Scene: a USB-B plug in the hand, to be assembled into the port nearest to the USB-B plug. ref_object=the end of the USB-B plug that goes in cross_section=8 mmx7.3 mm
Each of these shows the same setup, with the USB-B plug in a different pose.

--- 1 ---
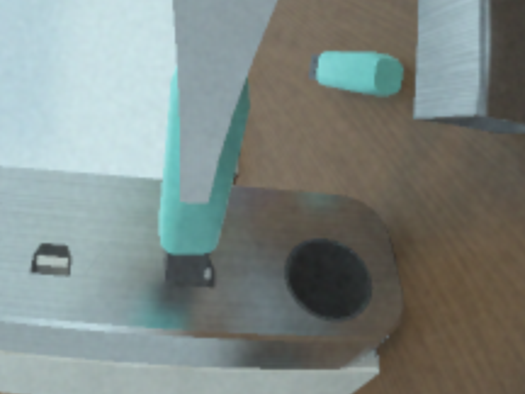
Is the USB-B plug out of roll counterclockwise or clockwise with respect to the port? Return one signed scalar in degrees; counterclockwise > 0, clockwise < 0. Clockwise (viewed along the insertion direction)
+5.8
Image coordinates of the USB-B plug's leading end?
(182, 265)

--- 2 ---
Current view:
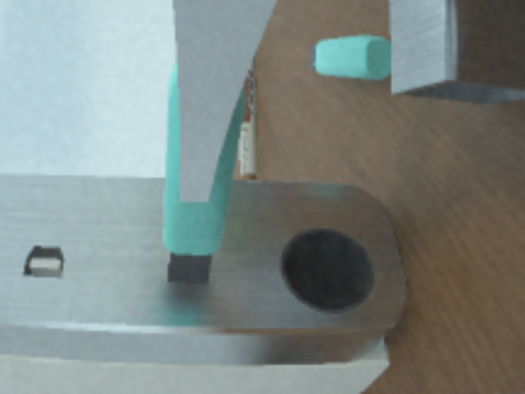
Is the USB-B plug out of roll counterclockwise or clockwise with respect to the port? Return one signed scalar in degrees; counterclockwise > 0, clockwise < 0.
0.0
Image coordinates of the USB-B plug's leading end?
(188, 266)
